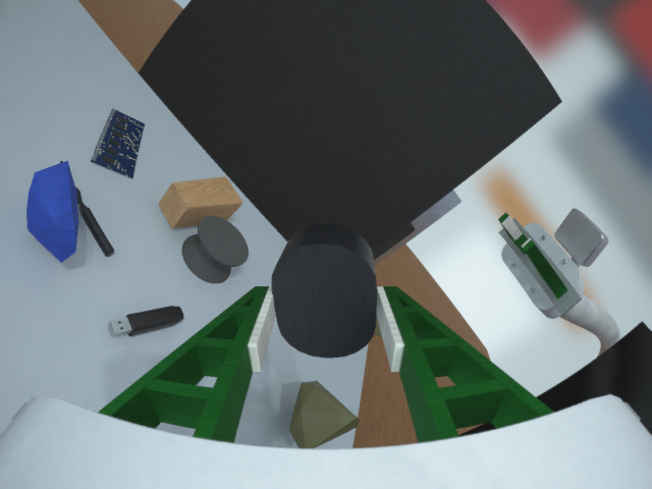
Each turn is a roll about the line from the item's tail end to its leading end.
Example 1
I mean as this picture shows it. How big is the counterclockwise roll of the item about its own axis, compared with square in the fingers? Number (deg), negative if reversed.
3.3

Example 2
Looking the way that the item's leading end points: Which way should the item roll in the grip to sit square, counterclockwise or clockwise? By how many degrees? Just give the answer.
3.3 degrees clockwise

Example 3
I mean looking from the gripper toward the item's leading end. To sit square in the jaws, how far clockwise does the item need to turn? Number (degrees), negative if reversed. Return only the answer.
3.3

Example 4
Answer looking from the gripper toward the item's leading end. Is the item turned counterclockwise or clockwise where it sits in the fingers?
counterclockwise
